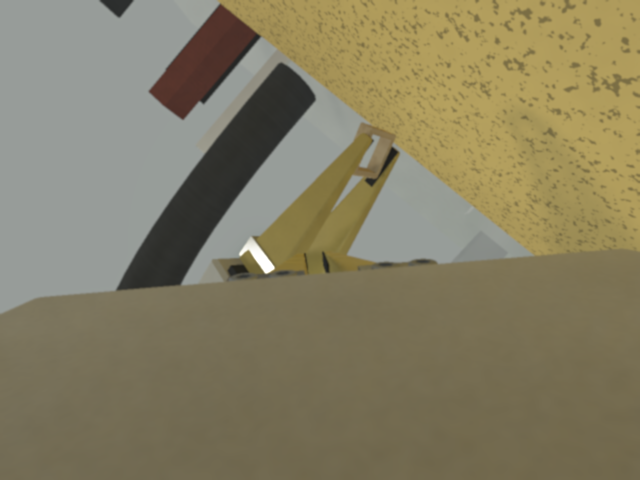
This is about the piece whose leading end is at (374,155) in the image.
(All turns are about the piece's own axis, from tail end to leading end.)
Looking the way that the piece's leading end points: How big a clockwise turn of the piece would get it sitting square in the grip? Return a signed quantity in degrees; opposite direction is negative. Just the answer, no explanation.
-4.3
